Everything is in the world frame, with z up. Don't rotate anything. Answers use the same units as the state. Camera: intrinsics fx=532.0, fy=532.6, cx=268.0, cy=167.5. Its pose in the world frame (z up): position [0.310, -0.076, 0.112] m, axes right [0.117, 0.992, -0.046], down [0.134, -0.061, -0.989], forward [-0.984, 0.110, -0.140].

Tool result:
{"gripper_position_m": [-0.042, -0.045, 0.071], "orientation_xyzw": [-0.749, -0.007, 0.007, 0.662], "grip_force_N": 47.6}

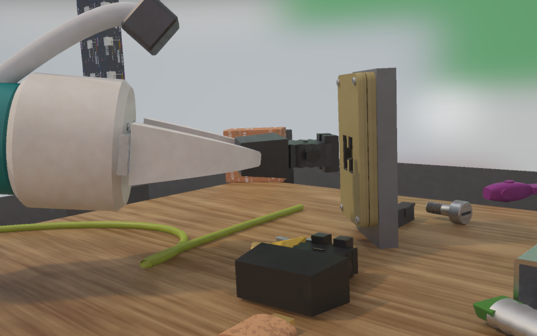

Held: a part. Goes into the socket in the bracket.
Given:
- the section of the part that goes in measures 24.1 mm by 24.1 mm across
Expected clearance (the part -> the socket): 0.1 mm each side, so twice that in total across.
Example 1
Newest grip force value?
47.6 N

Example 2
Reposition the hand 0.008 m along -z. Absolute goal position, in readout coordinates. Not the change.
[-0.042, -0.045, 0.063]
